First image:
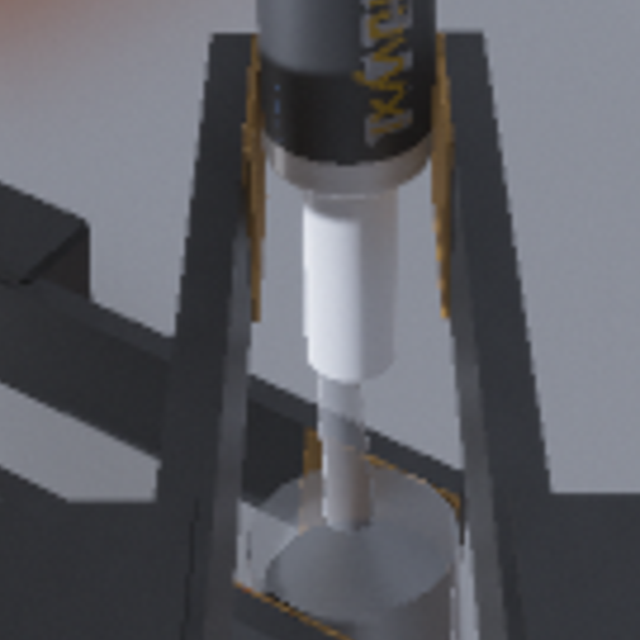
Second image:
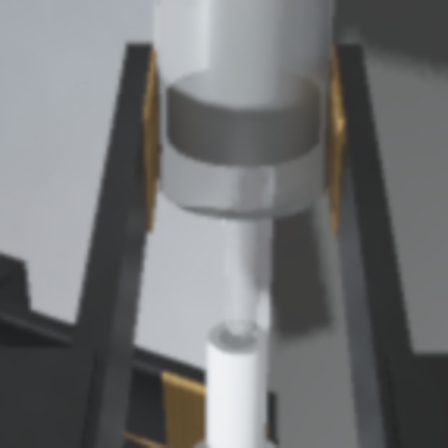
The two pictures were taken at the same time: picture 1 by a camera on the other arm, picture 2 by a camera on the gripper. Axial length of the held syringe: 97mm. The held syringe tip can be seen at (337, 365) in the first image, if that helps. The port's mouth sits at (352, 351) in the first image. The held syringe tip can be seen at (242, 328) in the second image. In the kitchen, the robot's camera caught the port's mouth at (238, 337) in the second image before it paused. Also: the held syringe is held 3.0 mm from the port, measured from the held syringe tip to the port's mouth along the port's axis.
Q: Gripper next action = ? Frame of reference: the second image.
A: Swing the held syringe's tail end 3.6° toward the camera, pivoting on its leading end. Shift the held syringe 1 mm left and 2 mm away from the camera. Then slide it straight in.
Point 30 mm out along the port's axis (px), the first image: (356, 570)
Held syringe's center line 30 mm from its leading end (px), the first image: (356, 588)
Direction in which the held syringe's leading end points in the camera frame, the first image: [-0.06, -0.85, -0.53]
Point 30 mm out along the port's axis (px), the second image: (241, 150)
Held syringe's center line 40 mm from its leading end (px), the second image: (243, 58)
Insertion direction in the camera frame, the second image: [-0.01, 0.89, 0.45]
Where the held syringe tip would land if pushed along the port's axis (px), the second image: (242, 346)
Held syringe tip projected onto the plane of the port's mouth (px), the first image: (337, 341)
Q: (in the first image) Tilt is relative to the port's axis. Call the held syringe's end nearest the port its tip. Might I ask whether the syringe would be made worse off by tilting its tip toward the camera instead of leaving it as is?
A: No
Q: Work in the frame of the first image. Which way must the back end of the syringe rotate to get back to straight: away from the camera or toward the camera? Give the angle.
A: Away from the camera, 2.4°
